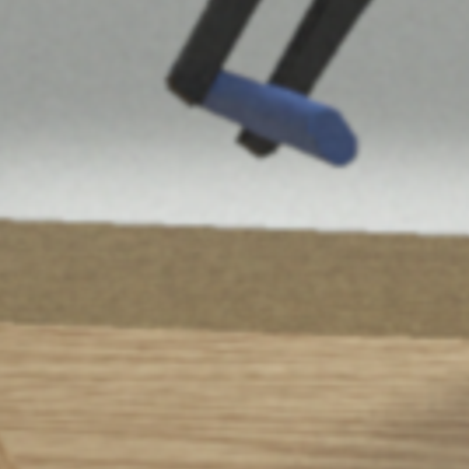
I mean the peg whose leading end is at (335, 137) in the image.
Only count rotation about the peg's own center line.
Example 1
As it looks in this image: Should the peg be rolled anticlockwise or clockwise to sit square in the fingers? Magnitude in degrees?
anticlockwise, 17°
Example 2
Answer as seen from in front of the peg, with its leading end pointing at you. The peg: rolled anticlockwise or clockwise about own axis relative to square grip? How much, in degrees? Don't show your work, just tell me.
clockwise, 17°
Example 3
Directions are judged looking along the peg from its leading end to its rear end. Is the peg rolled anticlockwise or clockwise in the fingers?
clockwise
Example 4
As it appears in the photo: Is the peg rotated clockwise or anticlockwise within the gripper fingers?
clockwise
